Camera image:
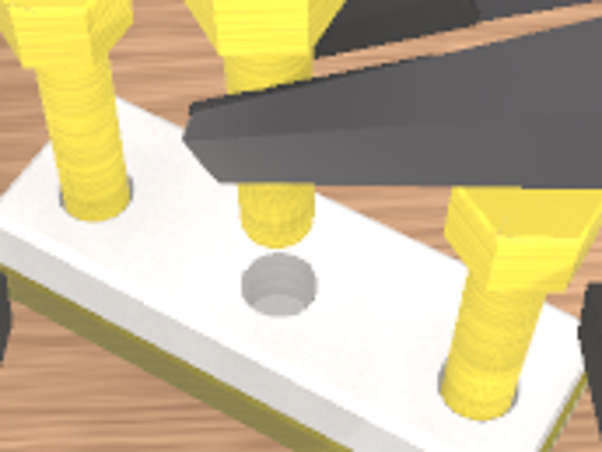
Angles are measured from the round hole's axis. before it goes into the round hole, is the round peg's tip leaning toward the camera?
no
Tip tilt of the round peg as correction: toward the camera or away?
As correction, the tip should be tilted 7° toward the camera.
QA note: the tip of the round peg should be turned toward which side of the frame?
Left
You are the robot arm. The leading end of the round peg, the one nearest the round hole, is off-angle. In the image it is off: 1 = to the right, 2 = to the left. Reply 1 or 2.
1
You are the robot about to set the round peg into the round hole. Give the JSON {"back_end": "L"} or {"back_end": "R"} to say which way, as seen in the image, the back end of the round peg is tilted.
{"back_end": "L"}
